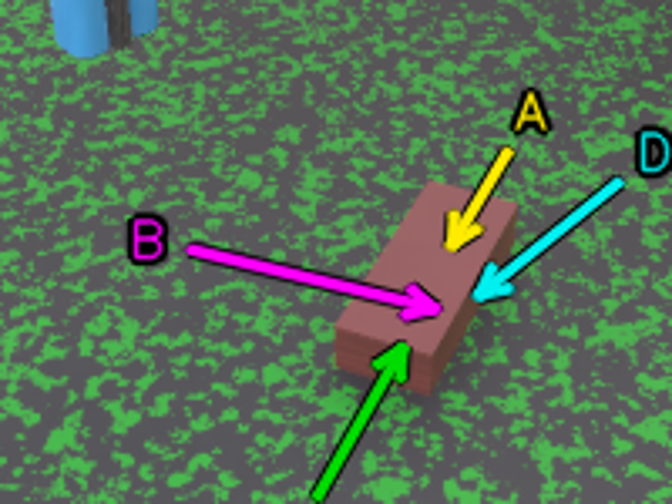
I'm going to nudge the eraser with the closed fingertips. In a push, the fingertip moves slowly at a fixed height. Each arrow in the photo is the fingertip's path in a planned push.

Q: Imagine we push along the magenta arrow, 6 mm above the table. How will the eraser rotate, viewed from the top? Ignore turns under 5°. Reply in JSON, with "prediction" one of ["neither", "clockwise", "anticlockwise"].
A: {"prediction": "anticlockwise"}

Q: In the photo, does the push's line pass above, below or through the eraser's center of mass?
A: Below it

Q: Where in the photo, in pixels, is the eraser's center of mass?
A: (429, 282)

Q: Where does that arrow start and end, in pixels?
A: From (191, 249) to (434, 308)
